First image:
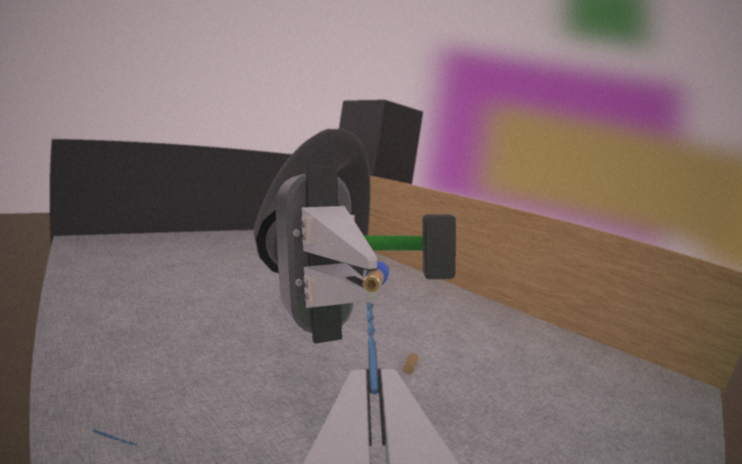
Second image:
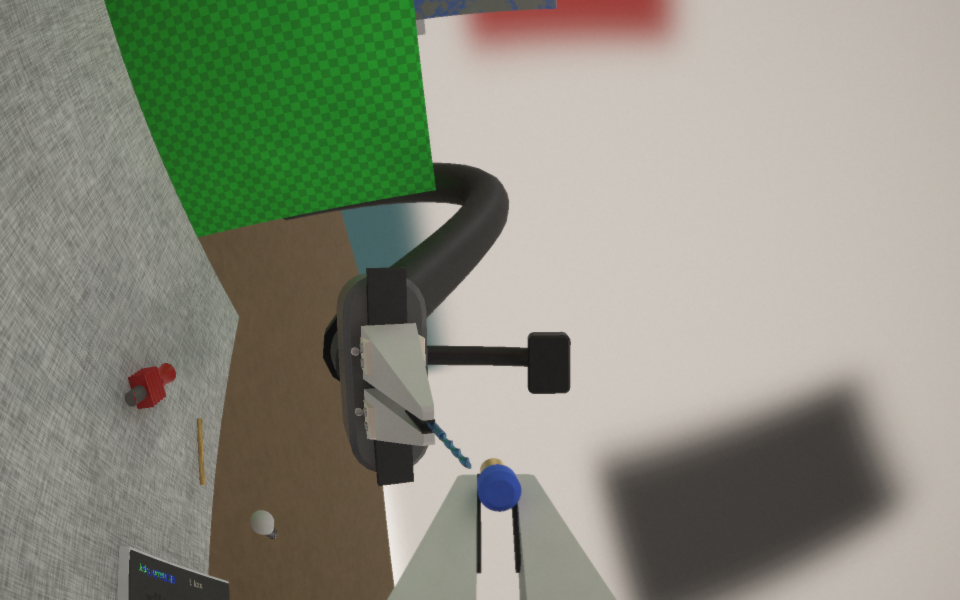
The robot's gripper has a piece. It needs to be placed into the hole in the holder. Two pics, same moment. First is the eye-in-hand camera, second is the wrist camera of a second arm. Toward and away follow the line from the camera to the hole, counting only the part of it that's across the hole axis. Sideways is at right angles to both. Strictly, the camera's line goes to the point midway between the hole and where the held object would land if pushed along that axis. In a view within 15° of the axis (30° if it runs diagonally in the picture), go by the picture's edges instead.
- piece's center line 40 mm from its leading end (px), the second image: [433, 426]
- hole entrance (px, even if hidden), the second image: [493, 470]
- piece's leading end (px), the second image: [468, 465]
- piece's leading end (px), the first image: [369, 304]
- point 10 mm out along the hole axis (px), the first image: [367, 290]
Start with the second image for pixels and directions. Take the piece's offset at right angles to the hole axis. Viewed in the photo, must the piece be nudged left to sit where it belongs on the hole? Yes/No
No
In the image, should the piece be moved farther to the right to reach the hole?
Yes
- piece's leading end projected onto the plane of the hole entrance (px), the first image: [372, 299]
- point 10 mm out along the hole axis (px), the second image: [490, 463]
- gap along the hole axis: 7 mm
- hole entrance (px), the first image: [371, 284]
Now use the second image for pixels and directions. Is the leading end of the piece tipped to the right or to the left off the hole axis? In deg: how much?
right, 19°
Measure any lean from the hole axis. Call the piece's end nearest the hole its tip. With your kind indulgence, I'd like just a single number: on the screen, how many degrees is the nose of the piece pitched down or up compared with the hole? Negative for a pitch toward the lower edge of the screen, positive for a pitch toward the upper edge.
-10°
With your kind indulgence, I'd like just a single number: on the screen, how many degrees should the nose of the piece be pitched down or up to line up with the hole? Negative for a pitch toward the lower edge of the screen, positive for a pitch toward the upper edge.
+10°
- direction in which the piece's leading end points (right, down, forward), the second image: [0.36, 0.07, -0.93]
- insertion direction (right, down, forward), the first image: [0.16, -0.14, 0.98]
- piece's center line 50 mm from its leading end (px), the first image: [374, 389]
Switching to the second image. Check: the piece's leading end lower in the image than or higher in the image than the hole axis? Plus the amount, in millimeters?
0 mm
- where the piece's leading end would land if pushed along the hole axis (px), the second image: [469, 470]
